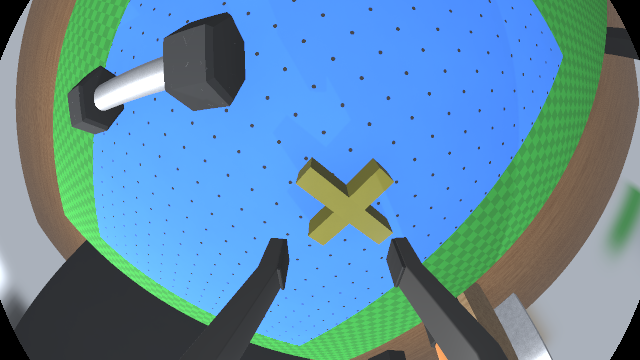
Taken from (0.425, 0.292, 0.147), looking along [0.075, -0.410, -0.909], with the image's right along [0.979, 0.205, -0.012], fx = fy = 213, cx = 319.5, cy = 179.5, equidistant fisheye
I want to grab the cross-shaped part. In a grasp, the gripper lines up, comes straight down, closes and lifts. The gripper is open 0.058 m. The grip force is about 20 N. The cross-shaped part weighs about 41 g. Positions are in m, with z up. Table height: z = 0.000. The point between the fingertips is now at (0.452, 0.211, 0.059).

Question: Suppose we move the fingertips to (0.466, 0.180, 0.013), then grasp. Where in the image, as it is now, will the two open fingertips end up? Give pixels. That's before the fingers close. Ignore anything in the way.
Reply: (307, 241) and (376, 240)

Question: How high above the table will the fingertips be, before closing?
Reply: 0.013 m

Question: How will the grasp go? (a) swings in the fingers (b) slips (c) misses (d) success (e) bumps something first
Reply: e
